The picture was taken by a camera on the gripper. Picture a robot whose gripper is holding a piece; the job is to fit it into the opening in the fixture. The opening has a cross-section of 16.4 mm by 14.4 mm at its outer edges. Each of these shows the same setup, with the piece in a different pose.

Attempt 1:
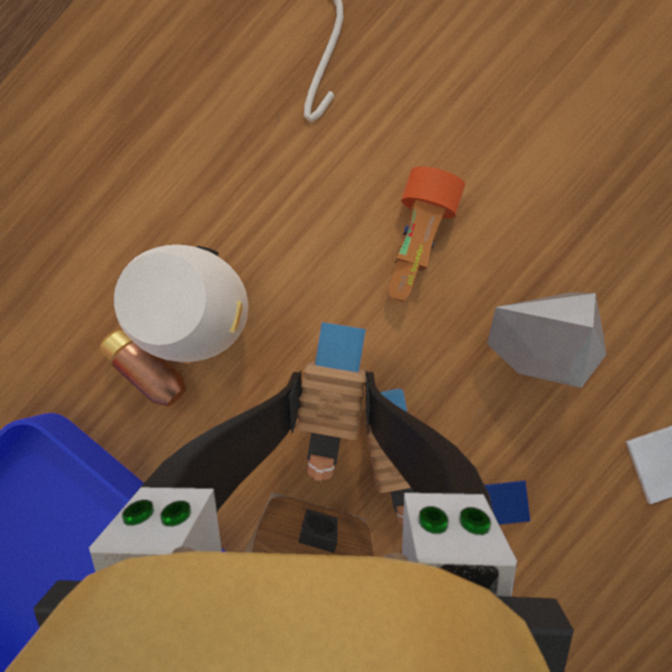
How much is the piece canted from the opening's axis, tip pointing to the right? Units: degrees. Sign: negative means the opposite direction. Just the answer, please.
6
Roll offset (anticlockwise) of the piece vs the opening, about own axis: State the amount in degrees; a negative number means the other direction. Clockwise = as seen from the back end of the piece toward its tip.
-2
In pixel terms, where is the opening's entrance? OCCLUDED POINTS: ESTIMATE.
(320, 523)
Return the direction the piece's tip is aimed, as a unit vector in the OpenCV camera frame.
[-0.16, 0.99, 0.01]

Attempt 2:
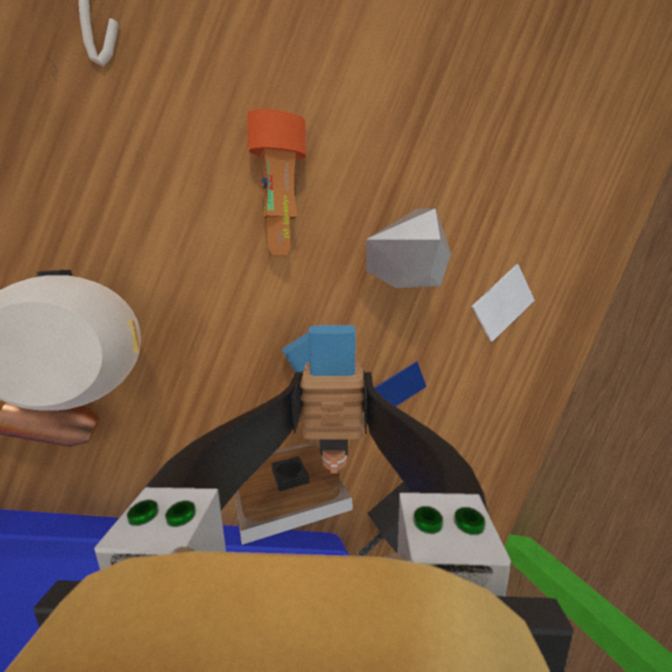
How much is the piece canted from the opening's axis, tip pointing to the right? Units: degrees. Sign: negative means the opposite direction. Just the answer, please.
-1
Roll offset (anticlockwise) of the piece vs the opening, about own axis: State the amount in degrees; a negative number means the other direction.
-22
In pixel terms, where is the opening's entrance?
(289, 468)
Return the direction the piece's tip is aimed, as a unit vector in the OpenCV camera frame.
[0.01, 0.95, 0.31]

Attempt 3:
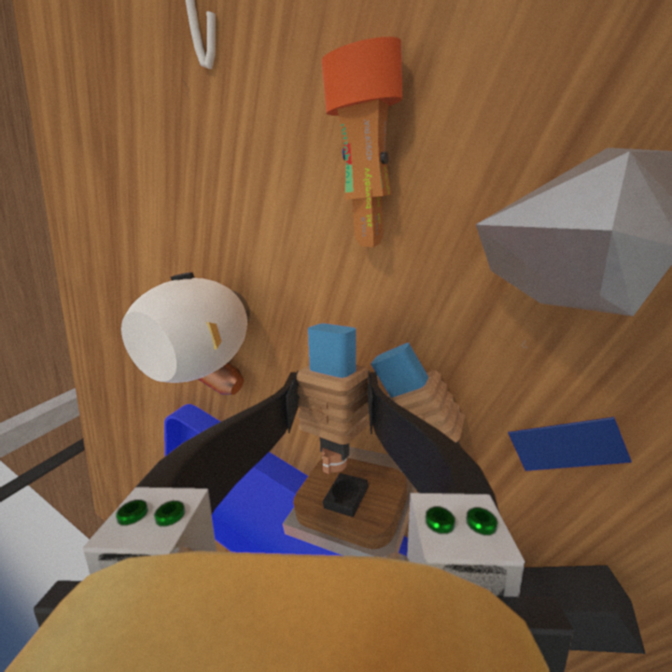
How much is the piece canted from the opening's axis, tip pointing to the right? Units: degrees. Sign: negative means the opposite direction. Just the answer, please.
-7
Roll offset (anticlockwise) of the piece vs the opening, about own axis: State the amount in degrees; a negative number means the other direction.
-7
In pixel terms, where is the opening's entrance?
(345, 489)
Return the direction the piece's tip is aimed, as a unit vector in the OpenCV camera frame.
[0.02, 0.96, 0.27]

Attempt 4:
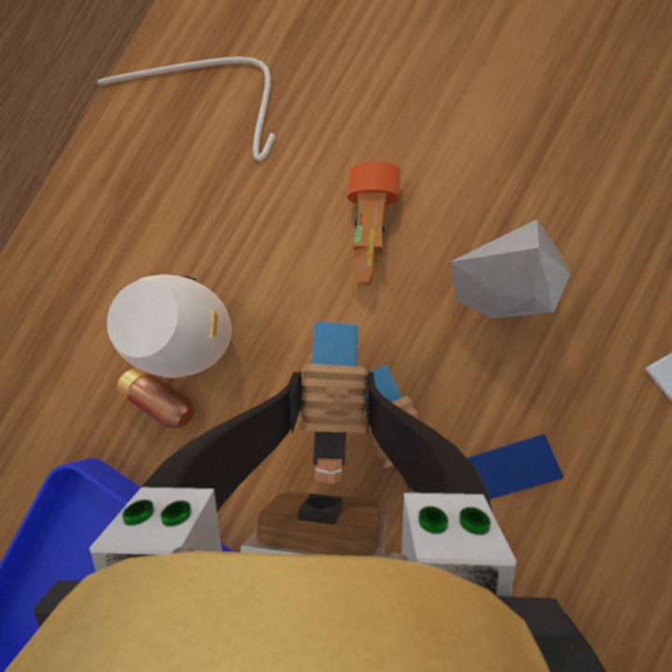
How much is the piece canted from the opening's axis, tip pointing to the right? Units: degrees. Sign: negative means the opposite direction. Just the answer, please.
0
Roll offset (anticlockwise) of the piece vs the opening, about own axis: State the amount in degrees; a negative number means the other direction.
20
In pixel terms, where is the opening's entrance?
(321, 502)
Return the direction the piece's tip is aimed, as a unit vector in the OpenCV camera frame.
[-0.05, 0.99, -0.14]

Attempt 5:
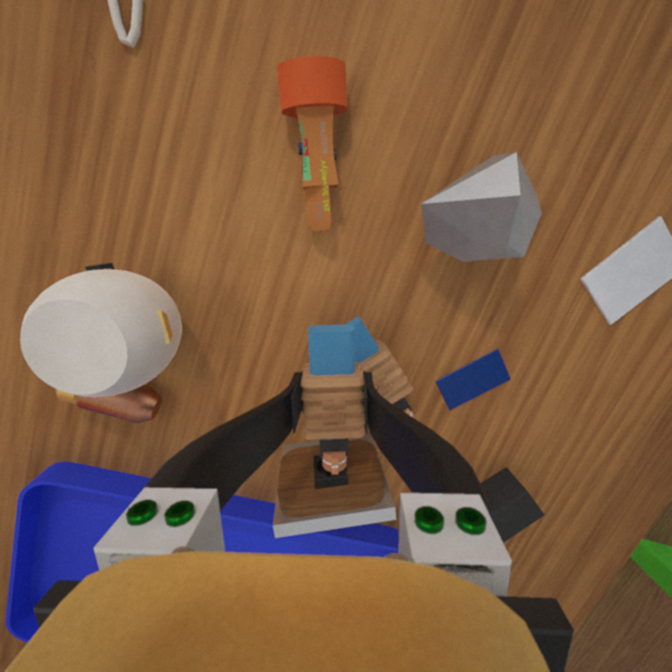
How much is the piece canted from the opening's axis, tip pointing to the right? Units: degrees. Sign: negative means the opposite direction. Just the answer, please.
-5
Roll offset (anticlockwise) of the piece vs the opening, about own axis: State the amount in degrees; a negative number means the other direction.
-2
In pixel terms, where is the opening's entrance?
(329, 465)
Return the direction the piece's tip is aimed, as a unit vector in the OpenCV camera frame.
[0.02, 0.96, 0.27]

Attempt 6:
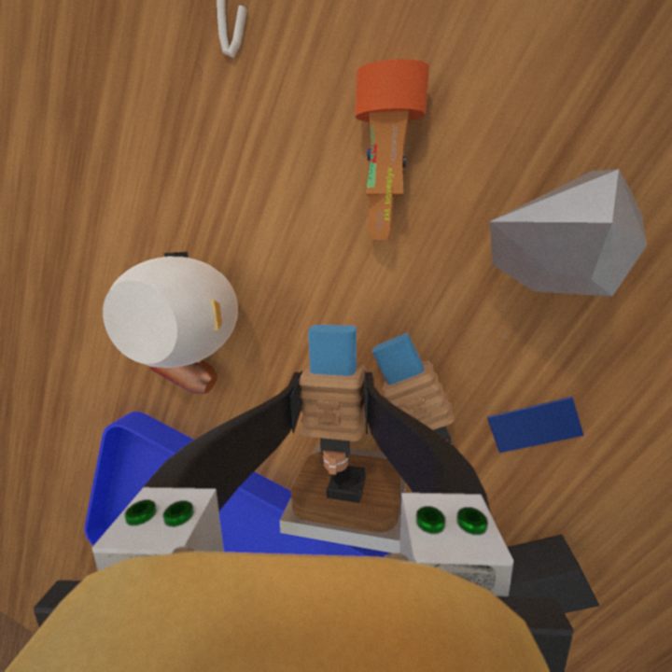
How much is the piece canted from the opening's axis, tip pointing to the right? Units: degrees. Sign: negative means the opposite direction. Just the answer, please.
0
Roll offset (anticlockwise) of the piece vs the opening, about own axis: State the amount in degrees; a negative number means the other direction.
1
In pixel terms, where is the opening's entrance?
(346, 477)
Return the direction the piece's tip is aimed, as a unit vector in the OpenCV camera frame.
[0.02, 0.96, 0.27]
